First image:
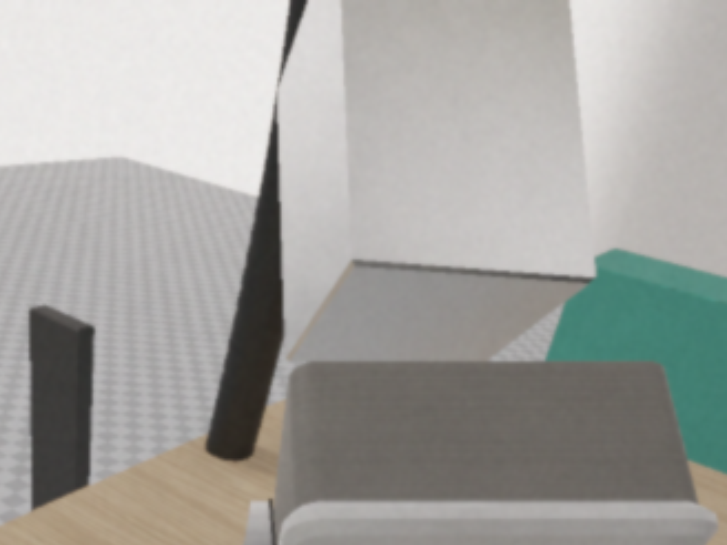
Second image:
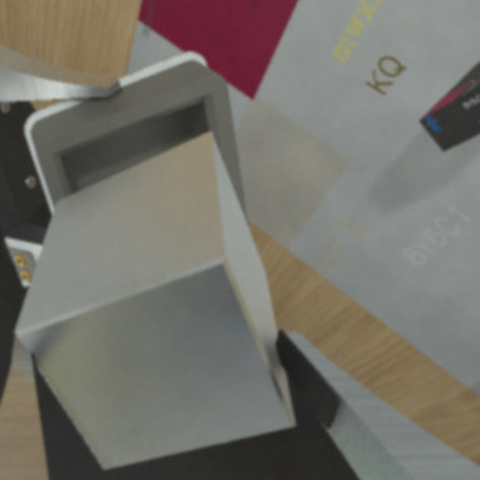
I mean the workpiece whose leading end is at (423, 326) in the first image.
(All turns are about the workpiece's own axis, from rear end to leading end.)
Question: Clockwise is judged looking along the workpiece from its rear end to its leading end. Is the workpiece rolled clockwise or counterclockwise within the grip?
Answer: counterclockwise
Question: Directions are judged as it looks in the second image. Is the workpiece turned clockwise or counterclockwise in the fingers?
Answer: counterclockwise
